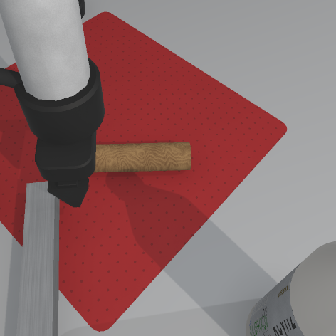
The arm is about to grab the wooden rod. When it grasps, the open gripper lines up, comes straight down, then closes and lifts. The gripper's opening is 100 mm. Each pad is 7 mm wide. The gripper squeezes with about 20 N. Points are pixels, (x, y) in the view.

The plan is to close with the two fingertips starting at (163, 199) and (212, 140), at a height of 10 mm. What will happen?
A finger catches its edge, and pushes it aside.
